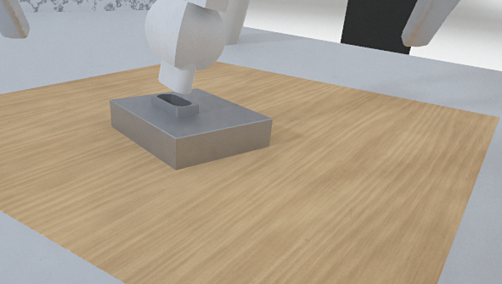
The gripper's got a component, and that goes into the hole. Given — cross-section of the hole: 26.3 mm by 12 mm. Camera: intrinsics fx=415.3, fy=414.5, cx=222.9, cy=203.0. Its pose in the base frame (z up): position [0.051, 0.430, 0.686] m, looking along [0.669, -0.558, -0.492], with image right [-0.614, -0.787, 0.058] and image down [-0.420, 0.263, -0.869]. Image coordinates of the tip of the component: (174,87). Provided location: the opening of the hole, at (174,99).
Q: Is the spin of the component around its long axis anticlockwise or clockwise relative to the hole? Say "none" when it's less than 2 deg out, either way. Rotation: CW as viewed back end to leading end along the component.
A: none
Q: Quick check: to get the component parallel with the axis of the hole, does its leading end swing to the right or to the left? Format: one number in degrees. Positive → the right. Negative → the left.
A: 11.3
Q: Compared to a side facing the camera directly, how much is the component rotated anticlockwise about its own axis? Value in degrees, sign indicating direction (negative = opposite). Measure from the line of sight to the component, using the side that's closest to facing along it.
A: 34.9
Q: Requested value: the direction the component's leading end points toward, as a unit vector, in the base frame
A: [0.11, 0.17, -0.98]
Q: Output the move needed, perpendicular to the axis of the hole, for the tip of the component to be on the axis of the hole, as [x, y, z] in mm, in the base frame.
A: [0.0, -0.1, 0.0]
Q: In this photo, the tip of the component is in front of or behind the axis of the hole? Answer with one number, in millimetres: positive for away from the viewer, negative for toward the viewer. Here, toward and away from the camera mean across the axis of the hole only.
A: 0.0
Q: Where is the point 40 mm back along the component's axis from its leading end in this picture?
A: (189,11)
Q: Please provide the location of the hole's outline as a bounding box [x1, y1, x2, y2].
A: [157, 93, 191, 106]
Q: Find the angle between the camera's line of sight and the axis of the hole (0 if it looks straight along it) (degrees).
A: 74.3 deg
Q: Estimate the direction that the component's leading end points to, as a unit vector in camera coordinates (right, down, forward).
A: [-0.25, 0.85, 0.46]
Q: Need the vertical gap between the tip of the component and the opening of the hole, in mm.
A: 7.3 mm
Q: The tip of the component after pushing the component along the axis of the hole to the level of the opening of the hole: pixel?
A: (174,99)
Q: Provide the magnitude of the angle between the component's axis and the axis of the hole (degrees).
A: 11.3 deg
